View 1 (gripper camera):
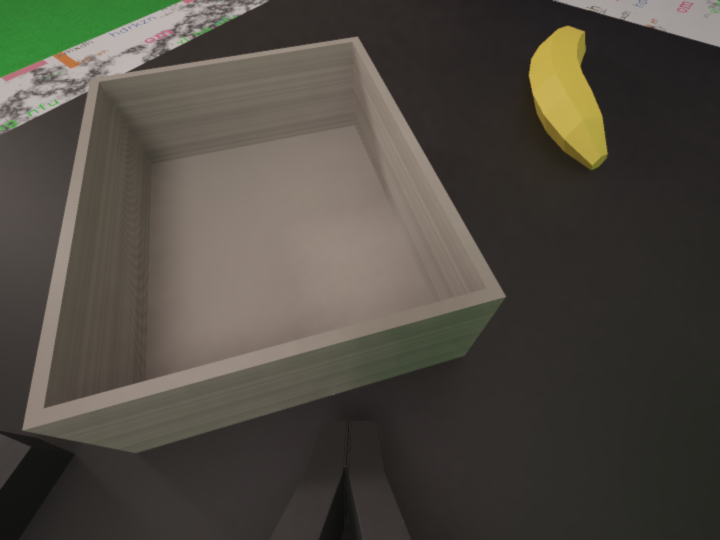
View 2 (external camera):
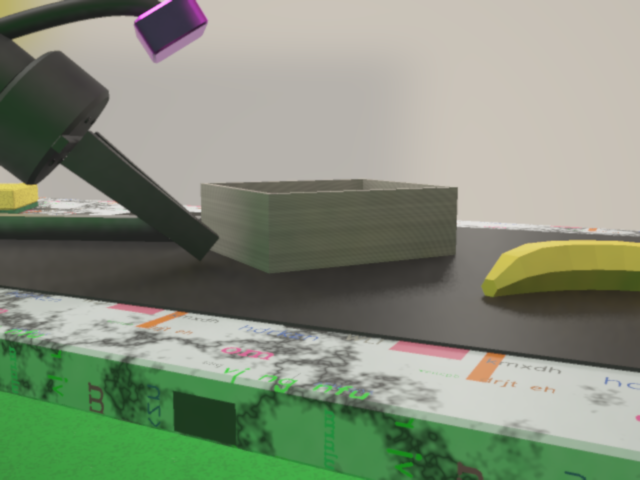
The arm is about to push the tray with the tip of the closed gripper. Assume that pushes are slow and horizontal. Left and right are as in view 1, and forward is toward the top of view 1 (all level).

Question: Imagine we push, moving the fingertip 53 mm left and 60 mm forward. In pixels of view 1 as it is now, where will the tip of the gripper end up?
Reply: (225, 289)

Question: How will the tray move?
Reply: It slides, and turns clockwise by about 20° (seen from above).

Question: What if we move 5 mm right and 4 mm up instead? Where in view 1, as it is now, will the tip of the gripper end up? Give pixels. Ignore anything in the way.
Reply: (364, 445)

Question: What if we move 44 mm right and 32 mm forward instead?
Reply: (467, 353)
